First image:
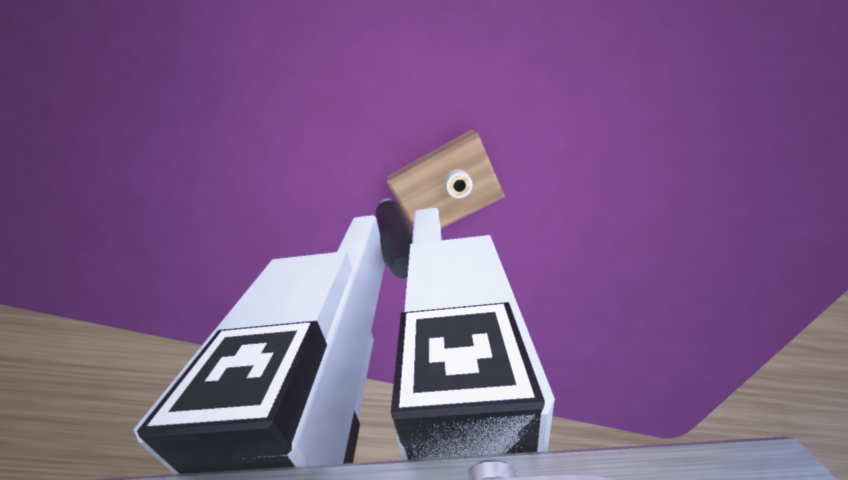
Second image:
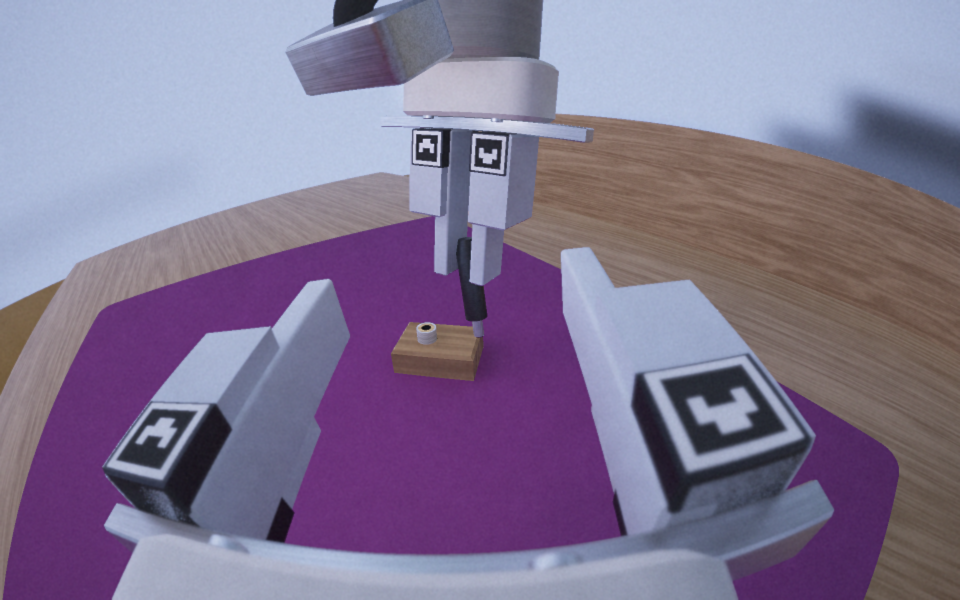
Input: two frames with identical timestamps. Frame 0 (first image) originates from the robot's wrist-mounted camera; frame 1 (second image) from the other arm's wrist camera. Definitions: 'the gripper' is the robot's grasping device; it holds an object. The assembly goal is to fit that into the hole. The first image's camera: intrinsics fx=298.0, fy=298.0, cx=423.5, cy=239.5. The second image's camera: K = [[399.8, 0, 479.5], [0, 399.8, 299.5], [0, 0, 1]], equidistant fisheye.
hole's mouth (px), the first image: (459, 185)
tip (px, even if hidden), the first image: (386, 203)
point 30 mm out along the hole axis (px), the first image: (472, 208)
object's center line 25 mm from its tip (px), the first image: (393, 227)
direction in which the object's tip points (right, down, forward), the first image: [-0.21, -0.46, 0.86]
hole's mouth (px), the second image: (426, 327)
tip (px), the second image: (479, 336)
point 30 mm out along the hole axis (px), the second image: (421, 279)
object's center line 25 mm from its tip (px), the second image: (473, 291)
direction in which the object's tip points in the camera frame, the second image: [0.13, 0.93, 0.34]
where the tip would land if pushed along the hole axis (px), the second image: (479, 341)
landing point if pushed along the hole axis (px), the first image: (387, 201)
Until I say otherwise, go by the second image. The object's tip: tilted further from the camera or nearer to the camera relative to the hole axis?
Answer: nearer
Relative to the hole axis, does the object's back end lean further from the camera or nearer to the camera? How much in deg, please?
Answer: 9 deg further
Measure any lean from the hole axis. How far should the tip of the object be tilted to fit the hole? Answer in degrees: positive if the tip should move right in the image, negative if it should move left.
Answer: -5°
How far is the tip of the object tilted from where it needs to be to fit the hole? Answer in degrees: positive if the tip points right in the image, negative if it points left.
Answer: +5°
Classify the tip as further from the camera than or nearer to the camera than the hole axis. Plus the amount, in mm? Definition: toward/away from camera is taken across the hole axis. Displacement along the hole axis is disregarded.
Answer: 17.0 mm nearer
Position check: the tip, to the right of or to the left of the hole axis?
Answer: right
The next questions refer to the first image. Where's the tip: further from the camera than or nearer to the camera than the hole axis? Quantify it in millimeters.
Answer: 3.0 mm further
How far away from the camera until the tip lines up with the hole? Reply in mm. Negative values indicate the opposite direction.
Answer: -3.0
